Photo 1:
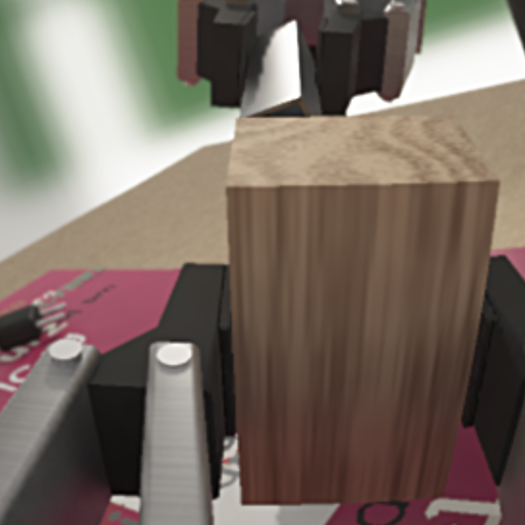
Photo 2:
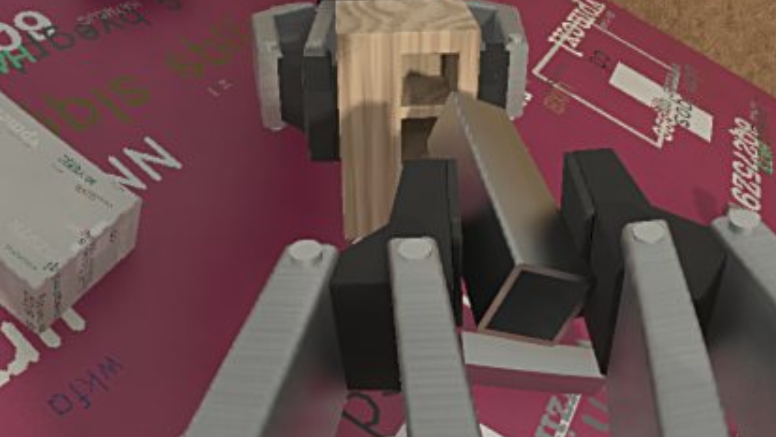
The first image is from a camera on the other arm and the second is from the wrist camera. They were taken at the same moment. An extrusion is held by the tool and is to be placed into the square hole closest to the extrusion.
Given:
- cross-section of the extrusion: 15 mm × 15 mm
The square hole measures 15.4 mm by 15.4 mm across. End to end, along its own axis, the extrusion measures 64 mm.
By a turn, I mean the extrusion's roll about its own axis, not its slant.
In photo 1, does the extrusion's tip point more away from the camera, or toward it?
toward

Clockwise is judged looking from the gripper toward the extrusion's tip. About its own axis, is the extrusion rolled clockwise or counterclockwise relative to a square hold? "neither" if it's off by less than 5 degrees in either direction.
clockwise
